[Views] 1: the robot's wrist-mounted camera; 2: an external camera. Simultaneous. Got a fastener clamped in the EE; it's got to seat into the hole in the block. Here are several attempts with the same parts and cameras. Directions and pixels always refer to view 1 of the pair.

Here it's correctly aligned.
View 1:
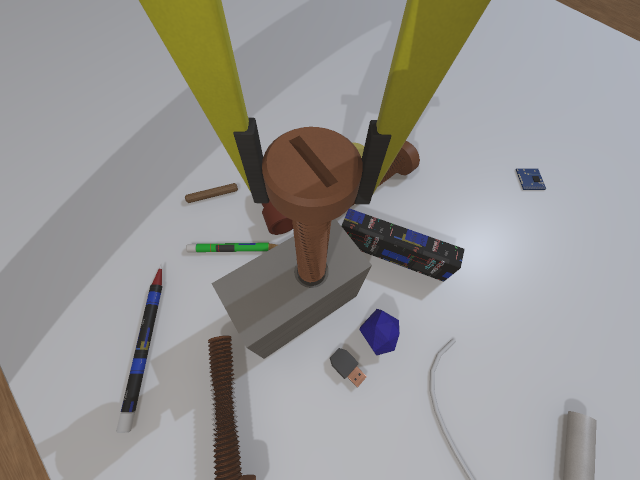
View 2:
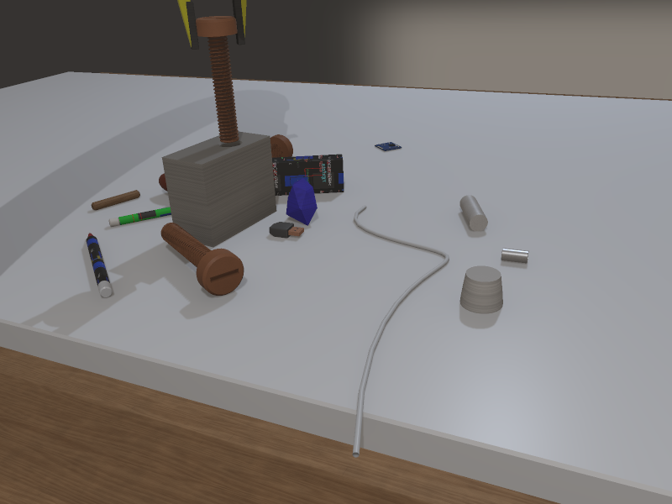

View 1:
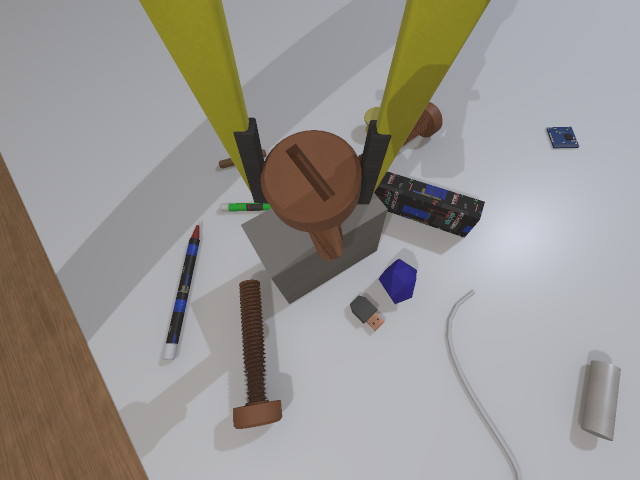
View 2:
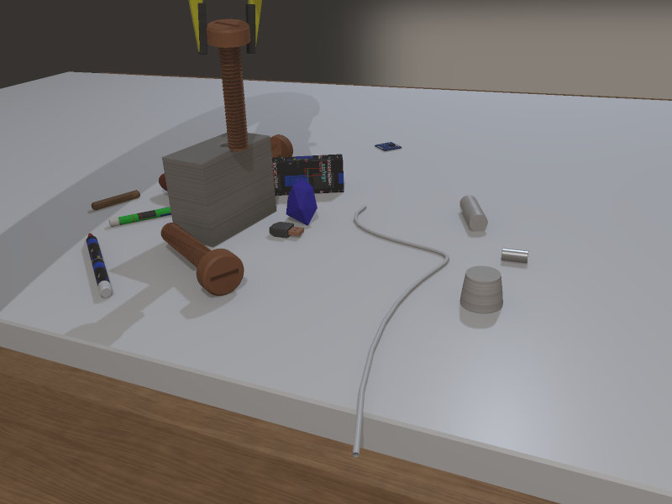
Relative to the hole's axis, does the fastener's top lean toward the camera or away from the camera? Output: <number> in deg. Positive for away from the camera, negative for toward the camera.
-9.1

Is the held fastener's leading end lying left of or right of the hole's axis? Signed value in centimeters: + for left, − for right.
+0.23

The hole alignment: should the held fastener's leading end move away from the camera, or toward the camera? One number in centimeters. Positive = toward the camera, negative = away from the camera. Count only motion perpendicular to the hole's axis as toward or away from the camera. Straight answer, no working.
-2.94

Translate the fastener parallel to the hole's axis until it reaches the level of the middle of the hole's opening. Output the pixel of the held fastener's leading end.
(330, 249)

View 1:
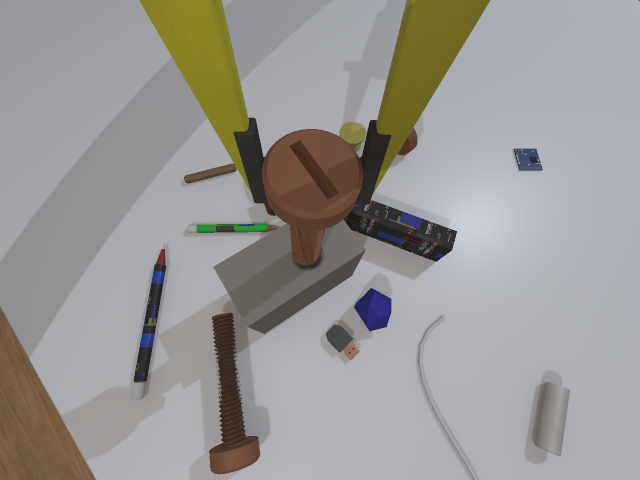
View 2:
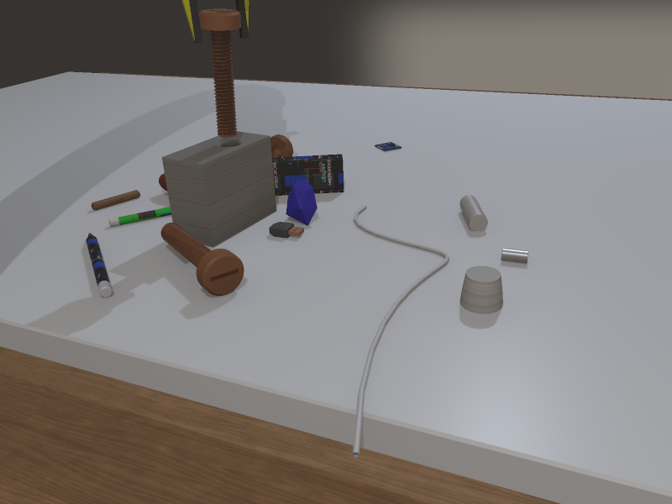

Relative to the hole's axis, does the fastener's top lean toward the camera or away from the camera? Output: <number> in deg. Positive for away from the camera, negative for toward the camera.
-2.7

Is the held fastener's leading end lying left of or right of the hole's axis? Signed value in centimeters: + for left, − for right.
+0.20

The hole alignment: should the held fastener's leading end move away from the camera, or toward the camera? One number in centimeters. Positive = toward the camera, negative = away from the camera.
-0.10

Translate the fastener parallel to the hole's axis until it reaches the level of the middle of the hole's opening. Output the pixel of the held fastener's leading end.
(305, 256)

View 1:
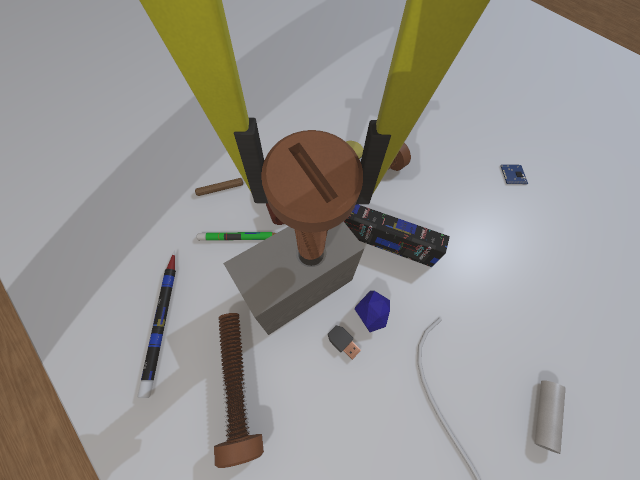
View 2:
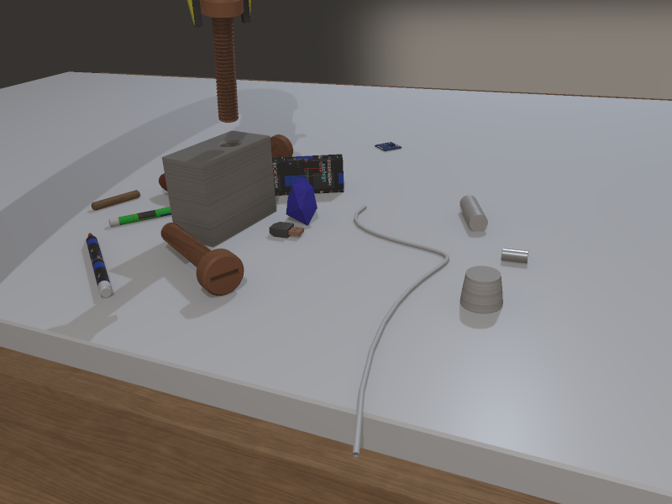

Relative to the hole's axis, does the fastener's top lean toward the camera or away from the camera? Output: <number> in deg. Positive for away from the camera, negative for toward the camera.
-10.8

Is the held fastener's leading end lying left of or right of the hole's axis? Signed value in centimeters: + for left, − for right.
+0.02

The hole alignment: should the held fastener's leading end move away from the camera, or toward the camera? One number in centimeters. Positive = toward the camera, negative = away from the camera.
-0.67

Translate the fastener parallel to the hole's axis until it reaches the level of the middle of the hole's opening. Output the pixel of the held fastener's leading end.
(310, 260)

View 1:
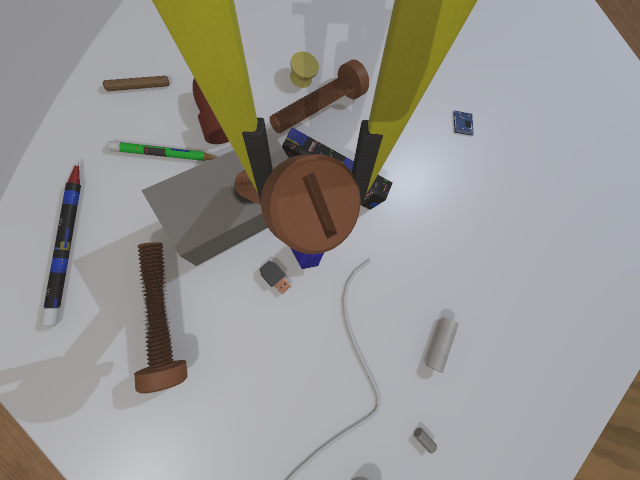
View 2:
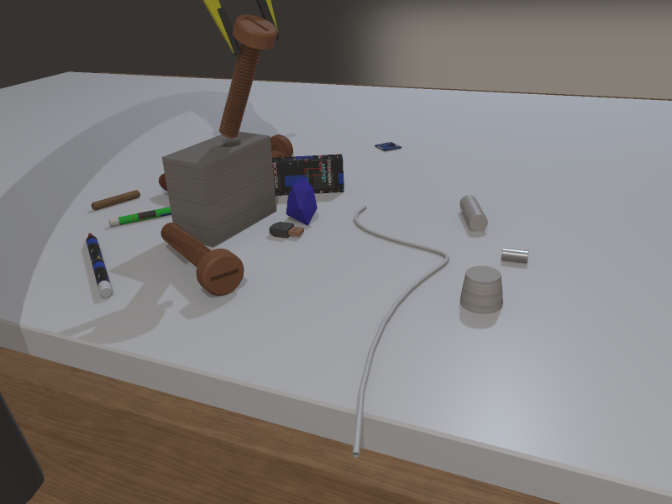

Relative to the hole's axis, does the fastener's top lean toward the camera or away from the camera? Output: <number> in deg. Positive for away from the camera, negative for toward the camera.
-22.3

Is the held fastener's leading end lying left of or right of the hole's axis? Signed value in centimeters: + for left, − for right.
+0.02

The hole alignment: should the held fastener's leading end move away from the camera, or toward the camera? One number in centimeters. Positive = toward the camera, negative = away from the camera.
+0.02

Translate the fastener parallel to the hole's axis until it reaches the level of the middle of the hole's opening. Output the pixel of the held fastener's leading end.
(248, 188)
